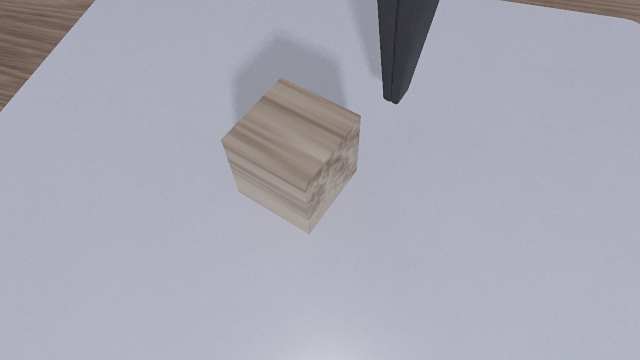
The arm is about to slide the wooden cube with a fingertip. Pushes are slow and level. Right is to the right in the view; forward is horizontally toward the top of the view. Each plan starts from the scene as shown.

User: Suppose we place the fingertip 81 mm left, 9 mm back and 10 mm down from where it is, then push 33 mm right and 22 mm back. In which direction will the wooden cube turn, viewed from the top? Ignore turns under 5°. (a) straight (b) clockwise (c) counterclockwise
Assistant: a

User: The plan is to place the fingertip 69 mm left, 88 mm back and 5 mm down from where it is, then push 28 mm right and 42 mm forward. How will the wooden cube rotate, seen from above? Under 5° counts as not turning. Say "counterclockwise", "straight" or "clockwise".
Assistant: counterclockwise

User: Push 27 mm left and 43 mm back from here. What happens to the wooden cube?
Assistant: It slides, and turns clockwise by about 40° (seen from above).

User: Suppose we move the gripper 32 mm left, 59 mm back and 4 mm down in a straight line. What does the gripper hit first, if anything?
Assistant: The wooden cube

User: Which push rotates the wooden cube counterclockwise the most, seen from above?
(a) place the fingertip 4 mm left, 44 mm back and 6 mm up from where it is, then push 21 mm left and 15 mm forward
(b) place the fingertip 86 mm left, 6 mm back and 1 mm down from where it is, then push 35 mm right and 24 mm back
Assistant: (a)

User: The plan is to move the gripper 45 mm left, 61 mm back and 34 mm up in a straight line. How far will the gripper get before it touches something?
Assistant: About 31 mm
